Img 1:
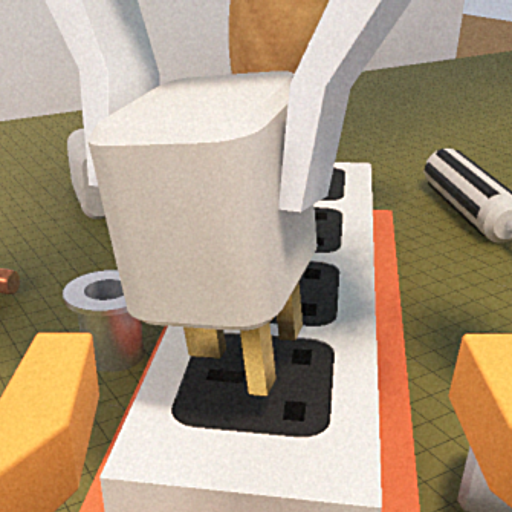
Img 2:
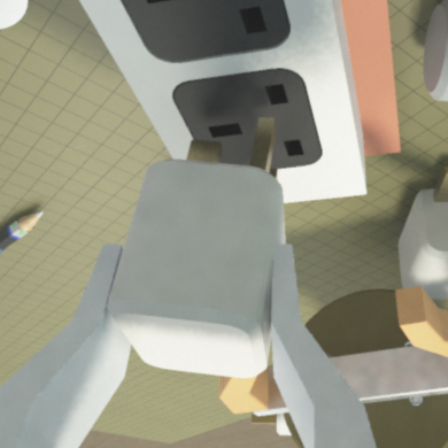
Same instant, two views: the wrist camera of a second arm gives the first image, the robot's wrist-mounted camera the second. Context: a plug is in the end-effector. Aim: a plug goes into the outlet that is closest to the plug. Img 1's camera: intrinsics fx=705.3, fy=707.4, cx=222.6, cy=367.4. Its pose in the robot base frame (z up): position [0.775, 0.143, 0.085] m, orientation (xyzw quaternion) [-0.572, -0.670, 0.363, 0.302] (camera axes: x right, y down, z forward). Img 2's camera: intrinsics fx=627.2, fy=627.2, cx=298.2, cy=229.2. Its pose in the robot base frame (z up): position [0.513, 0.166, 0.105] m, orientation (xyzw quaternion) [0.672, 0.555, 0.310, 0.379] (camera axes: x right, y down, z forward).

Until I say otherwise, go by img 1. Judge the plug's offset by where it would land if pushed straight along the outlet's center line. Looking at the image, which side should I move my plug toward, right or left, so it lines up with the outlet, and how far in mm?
Right, 4.6 mm

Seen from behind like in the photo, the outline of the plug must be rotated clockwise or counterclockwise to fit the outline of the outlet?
counterclockwise

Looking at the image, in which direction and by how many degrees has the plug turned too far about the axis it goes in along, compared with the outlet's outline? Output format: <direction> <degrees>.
clockwise 11.0

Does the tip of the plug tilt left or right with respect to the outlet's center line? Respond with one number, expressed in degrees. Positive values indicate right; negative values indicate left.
+7.1
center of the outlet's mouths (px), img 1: (257, 378)
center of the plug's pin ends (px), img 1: (238, 356)
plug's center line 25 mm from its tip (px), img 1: (223, 256)
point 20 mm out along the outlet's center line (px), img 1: (259, 302)
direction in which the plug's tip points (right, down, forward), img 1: [0.13, 0.83, 0.54]
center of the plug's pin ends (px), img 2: (234, 146)
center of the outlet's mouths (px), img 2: (251, 127)
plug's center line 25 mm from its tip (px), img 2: (217, 226)
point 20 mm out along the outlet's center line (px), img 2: (248, 187)
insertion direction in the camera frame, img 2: [0.00, -0.85, 0.52]
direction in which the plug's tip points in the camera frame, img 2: [0.12, -0.86, 0.49]
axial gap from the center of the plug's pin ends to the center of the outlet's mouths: 5.9 mm
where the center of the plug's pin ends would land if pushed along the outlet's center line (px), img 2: (236, 129)
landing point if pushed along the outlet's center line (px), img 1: (238, 377)

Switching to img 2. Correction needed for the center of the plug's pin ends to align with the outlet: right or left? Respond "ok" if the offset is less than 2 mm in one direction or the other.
right
